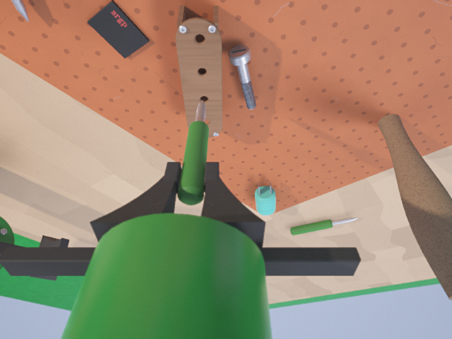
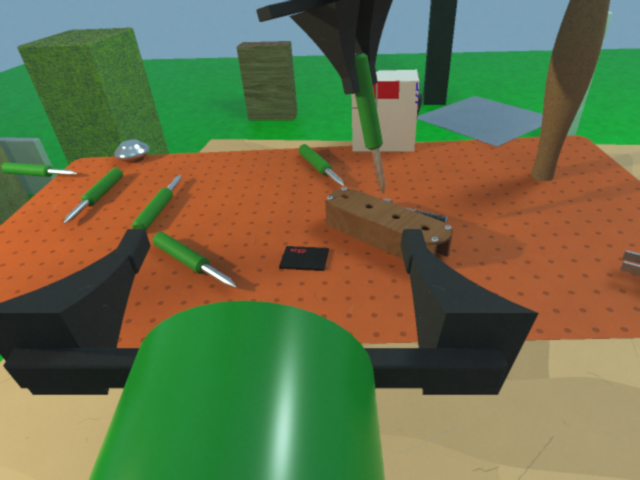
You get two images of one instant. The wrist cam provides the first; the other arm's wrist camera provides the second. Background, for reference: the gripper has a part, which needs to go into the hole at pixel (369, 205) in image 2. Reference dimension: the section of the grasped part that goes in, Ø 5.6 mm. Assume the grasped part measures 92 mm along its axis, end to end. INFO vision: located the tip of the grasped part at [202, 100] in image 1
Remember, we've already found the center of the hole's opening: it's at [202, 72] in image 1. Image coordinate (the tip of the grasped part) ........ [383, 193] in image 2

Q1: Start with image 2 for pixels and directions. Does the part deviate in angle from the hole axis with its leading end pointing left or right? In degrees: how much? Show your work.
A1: Leading end at [383, 193]
50 mm back along its center line: [370, 123]
If it were straight, that would be at [385, 124]
The difference has a component of 15.5 px left
At about 1.58 px/mm, that's 15.5 / 1.58 = 9.8 mm
Its tail end leans asin(9.8 / 50) = 11° that way, so its leading end points right
So: right, 11 degrees

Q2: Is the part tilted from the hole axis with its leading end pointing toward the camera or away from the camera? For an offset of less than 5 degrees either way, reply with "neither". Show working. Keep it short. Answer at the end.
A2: If it were straight, the part would be seen about 60° from end-on
It's seen about 68° from end-on
Its tail end leans 68 - 60 = 8° away from the camera, so its leading end points toward the camera
So: toward

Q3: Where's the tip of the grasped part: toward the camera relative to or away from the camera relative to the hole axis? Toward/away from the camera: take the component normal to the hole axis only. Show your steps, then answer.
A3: Image 2: leading end at [383, 193], hole at [369, 205]
Image 1: leading end at [202, 100], hole at [202, 72]
Let g be the gap along the axis, d the offset away from image 2's camera, and s the offset to the right in image 2
s ≈ 9.8 mm
In image 2 it looks 8.2 mm out along the axis: 0.85 g + 0.52 d - 0.01 s = 8.2
In image 1 it looks 18.0 mm out along the axis: 0.59 g - 0.54 d + 0.61 s = 18.0
Solving: g = 14.0 mm, d = -7.0 mm
So: toward
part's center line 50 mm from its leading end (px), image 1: [197, 143]
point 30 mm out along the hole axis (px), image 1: [200, 102]
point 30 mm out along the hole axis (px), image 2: [369, 168]
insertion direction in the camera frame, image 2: [0.06, 0.81, 0.58]
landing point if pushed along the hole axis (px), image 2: [383, 211]
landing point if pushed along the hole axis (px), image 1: [203, 87]

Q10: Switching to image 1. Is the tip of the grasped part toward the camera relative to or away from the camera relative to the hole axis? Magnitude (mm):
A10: away, 12.0 mm

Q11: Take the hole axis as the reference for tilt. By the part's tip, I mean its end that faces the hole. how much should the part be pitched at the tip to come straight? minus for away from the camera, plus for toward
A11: +13°
